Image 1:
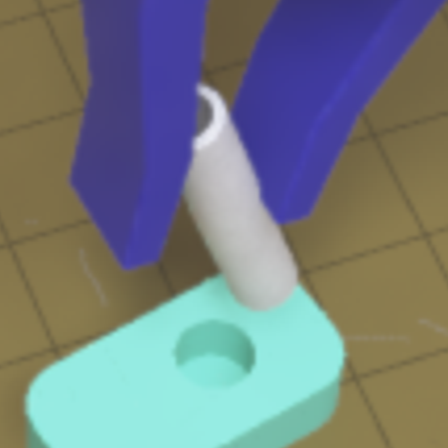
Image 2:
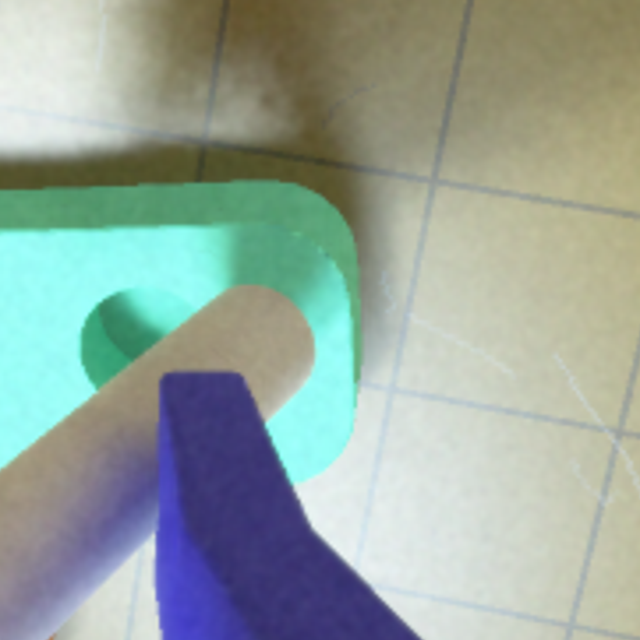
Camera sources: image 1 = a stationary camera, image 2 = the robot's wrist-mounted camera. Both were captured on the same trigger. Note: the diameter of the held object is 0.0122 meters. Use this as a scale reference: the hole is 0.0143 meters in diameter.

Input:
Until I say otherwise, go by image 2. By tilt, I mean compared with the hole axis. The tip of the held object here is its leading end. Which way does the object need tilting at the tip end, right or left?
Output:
Left

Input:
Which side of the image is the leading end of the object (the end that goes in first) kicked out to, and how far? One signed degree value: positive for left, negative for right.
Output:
-16°

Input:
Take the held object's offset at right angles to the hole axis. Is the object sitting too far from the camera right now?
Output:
No

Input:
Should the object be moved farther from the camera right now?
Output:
Yes
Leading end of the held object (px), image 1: [263, 279]
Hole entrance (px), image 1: [215, 354]
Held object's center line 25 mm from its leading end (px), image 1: [234, 218]
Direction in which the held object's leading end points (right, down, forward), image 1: [0.23, 0.42, 0.88]
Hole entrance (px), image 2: [146, 351]
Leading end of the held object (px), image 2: [256, 343]
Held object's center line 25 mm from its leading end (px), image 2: [148, 439]
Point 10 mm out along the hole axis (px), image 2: [131, 389]
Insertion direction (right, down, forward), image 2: [0.21, -0.33, 0.92]
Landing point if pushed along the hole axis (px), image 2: [265, 311]
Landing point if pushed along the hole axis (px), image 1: [260, 305]

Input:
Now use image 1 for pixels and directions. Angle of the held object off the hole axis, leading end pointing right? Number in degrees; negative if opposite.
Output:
14

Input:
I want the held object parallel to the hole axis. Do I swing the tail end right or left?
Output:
Right
